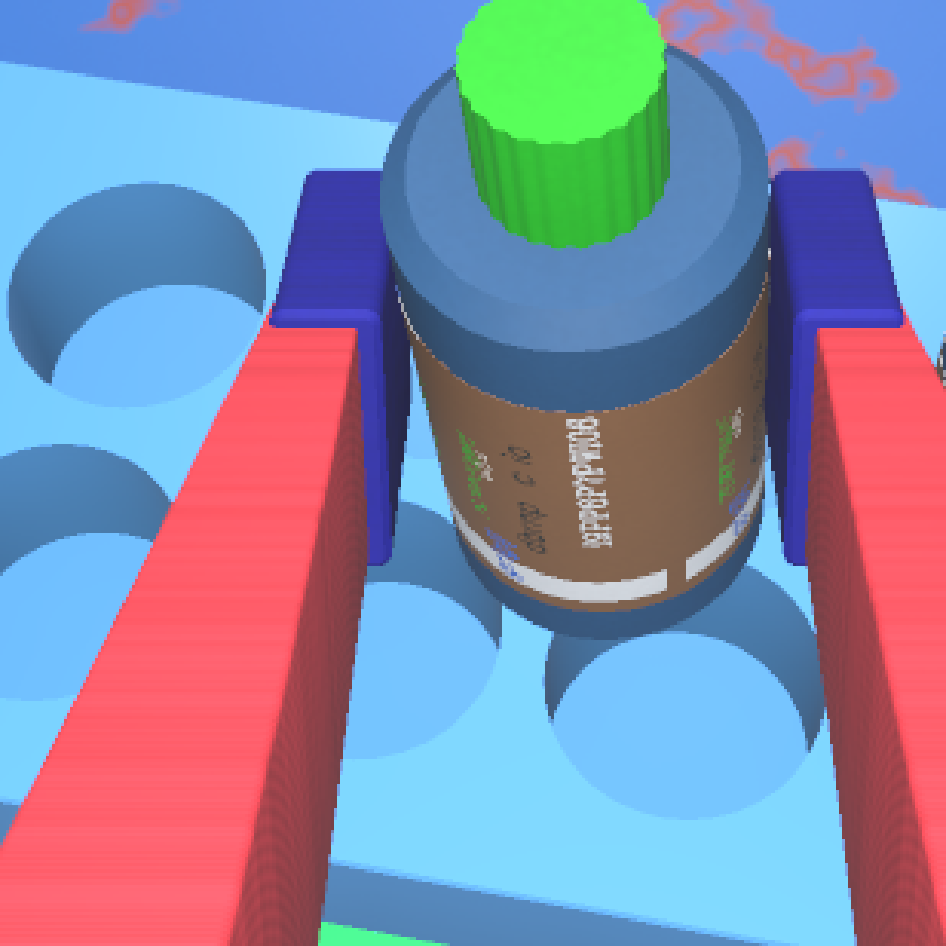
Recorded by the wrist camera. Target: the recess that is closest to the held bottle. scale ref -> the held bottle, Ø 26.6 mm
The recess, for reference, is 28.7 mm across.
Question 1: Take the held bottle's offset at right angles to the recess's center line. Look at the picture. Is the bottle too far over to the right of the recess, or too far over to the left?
left

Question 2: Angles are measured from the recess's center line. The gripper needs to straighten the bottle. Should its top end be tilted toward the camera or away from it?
toward

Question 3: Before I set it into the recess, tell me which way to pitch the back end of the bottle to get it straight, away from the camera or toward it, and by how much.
Toward the camera by 2°
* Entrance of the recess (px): (685, 681)
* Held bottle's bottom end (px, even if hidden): (609, 504)
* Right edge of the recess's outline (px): (826, 690)
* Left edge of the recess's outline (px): (544, 671)
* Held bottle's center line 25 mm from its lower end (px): (593, 360)
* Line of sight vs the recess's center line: 20 degrees
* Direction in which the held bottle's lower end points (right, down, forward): [0.06, 0.53, 0.85]
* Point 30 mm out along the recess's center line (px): (697, 566)
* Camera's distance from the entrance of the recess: 24.1 cm
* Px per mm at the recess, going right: 9.9
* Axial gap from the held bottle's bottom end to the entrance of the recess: 42 mm
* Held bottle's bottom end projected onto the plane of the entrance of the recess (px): (605, 676)
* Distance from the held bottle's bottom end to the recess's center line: 8 mm
